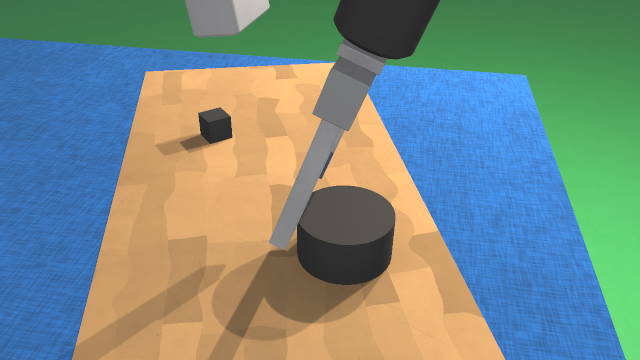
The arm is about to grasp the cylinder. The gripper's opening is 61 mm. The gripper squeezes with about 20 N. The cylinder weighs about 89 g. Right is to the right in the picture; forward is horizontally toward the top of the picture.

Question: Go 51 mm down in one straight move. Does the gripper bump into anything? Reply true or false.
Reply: true
